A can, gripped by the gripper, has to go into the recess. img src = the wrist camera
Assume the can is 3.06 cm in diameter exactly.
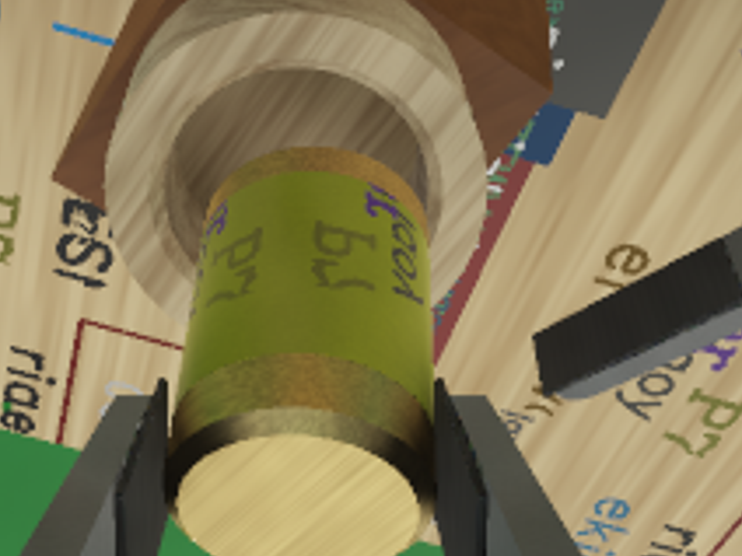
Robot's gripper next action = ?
Swing the can's tail end 3 degrees right and 13 degrees to the near side, pivoting on its leading end. Shift the can 2.9 mm left. Then guide it straight in.

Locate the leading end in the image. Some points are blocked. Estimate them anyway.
[316, 227]

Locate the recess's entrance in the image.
[296, 200]

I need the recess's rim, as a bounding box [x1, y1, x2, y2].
[163, 72, 429, 314]

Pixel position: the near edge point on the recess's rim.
[294, 72]

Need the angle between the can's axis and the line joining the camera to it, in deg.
40

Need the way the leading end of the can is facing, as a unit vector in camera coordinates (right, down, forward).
[0.05, -0.70, 0.71]

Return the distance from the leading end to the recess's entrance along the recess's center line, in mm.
6.2

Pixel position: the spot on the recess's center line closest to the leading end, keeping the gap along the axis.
[295, 220]

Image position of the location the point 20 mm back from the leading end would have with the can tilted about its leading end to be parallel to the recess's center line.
[318, 300]

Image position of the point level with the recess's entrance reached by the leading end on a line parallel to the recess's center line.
[316, 207]
